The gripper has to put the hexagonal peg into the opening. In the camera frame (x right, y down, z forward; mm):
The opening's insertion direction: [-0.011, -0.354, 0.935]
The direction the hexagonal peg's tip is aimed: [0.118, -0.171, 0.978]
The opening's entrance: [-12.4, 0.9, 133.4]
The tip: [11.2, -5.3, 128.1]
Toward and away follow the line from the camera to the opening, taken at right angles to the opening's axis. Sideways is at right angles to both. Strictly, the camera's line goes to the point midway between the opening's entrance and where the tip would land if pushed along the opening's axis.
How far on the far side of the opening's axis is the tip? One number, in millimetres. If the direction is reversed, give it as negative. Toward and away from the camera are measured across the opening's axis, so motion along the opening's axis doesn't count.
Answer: -7
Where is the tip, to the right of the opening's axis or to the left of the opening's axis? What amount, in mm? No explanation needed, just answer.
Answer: 24 mm right
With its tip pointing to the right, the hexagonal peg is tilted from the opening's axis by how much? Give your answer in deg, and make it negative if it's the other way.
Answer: 7
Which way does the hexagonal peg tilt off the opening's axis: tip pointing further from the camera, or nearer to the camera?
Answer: further
